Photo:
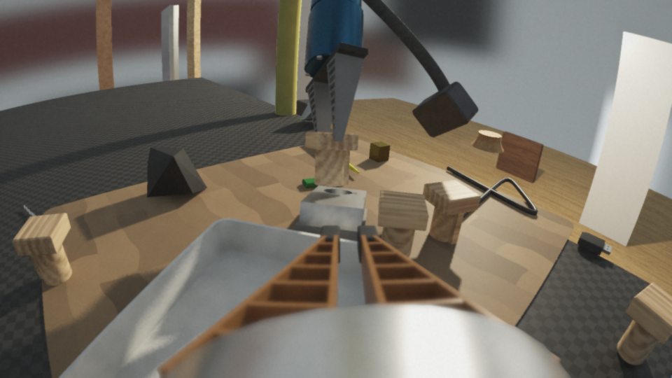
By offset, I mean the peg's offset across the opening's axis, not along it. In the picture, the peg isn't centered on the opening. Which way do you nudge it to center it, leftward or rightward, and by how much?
Rightward, 8.0 mm
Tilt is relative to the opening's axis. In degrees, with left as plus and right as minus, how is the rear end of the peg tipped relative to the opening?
+3°
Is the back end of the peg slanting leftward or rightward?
It slants leftward.
